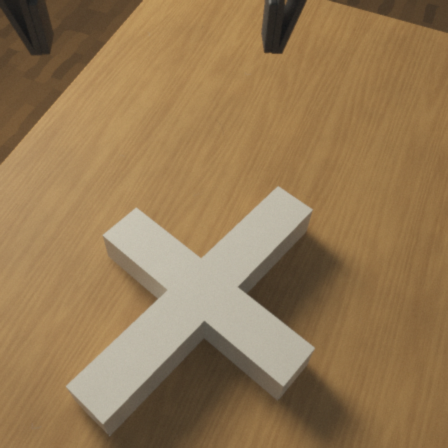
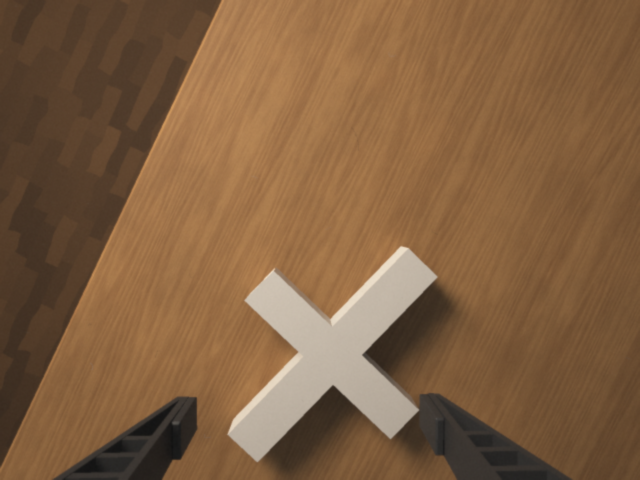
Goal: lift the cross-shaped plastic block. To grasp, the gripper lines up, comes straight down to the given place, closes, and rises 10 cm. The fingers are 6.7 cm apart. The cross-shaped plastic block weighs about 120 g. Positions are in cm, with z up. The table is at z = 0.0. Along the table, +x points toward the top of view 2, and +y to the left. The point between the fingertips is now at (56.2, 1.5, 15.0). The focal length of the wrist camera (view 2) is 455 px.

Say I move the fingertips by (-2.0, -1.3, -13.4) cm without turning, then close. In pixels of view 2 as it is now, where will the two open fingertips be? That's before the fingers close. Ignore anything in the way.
(273, 351) and (385, 350)

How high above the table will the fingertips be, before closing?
1.6 cm

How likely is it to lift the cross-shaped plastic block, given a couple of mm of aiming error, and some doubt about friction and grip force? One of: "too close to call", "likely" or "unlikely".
likely

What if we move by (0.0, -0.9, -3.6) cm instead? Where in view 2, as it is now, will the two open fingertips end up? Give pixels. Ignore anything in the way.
(245, 373) and (420, 371)

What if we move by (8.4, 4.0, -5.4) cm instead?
(129, 156) and (293, 156)

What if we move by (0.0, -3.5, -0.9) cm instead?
(313, 399) and (519, 397)

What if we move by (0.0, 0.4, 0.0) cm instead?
(184, 413) and (406, 410)

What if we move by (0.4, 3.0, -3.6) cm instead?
(140, 363) and (318, 361)

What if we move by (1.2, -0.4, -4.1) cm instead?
(233, 337) and (404, 336)

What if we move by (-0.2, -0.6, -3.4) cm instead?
(236, 381) and (414, 379)

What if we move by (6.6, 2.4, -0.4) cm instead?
(118, 192) and (340, 192)
